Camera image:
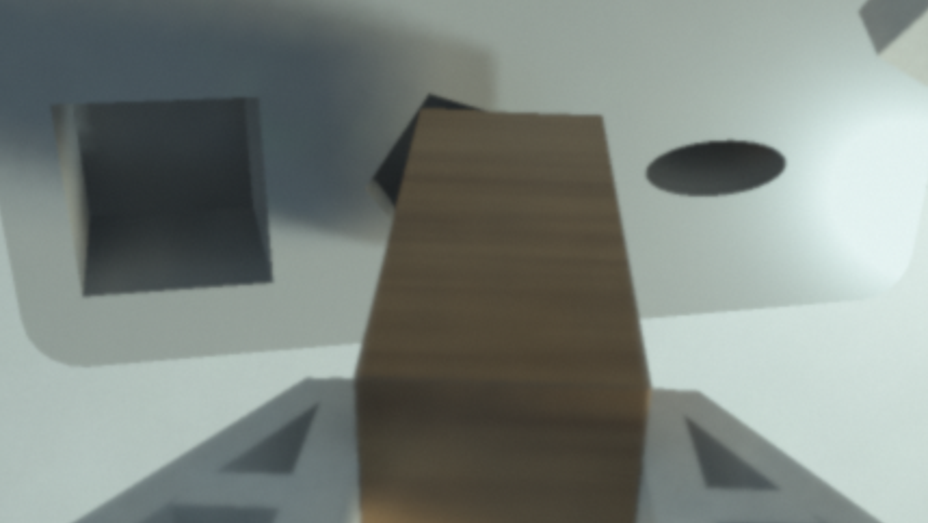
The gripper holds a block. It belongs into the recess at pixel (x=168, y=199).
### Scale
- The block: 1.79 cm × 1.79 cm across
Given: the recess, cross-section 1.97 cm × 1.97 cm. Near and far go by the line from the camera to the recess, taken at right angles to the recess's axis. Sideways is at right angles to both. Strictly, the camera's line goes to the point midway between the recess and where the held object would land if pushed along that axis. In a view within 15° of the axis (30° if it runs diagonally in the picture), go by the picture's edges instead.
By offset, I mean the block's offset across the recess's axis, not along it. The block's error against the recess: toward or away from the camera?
Away
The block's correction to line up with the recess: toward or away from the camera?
Toward
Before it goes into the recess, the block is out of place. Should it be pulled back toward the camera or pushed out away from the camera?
Pulled back
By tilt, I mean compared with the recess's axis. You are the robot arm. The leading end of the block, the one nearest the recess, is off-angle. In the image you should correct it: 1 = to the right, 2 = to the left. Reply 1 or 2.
2
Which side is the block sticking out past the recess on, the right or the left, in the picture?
right
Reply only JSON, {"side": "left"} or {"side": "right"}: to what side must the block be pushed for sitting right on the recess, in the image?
{"side": "left"}
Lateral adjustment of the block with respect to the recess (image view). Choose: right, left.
Left
